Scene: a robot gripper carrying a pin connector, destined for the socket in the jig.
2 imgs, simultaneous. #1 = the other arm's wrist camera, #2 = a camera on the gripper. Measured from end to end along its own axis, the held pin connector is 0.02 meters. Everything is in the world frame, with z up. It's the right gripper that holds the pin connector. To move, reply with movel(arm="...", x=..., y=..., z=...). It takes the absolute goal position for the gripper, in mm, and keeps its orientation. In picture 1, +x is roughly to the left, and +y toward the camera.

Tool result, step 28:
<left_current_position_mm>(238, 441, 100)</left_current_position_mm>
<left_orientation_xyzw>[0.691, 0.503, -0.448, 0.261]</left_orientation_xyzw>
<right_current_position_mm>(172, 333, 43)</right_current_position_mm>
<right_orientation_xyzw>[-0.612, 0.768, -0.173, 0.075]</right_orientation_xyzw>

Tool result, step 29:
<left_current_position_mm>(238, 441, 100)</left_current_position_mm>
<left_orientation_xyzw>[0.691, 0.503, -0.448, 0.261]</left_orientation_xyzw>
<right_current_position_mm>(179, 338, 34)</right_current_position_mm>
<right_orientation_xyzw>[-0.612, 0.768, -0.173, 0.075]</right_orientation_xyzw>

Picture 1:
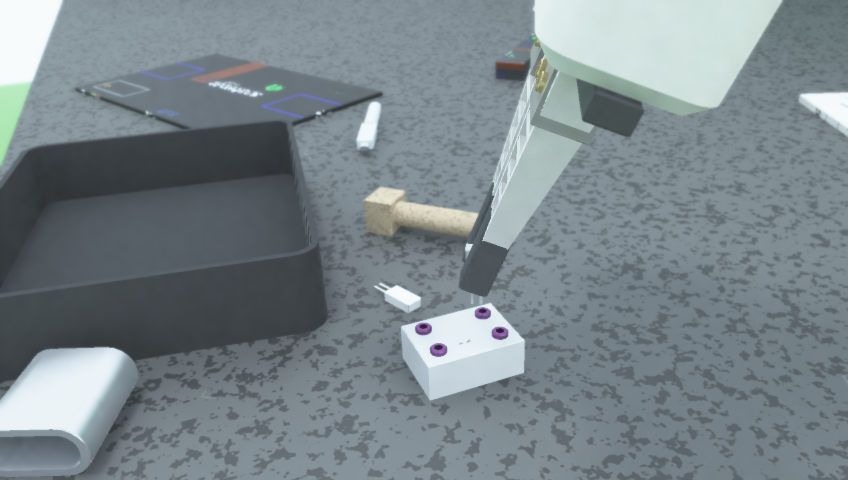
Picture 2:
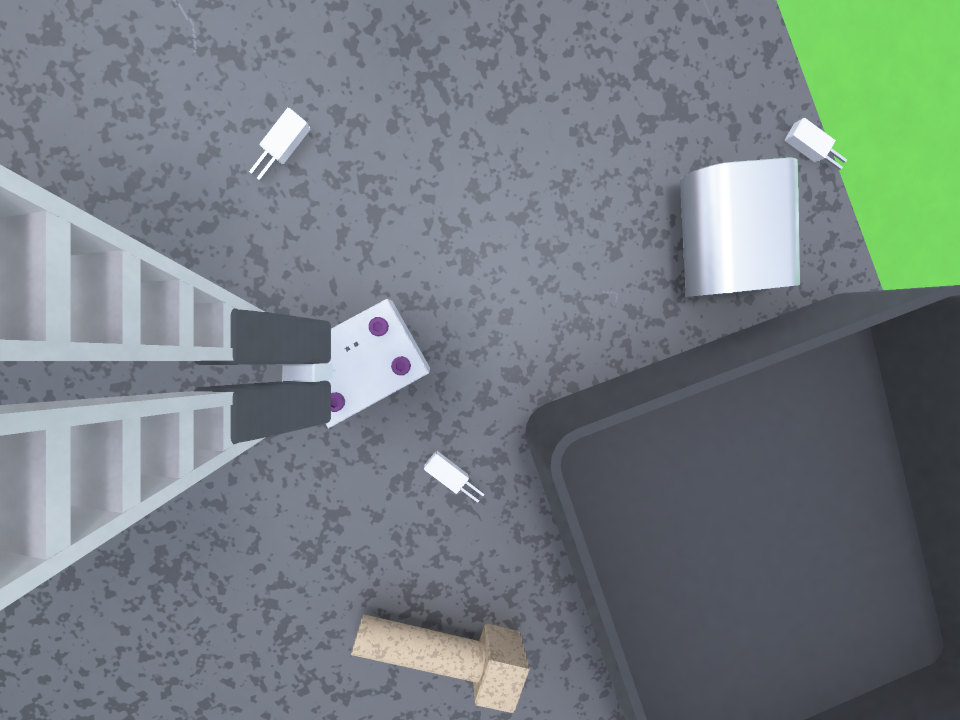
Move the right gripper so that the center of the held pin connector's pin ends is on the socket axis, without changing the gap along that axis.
movel(arm="right", x=184, y=342, z=34)
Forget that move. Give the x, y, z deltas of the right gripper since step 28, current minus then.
(7, 5, -9)
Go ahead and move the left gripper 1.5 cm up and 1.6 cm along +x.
movel(arm="left", x=254, y=441, z=115)
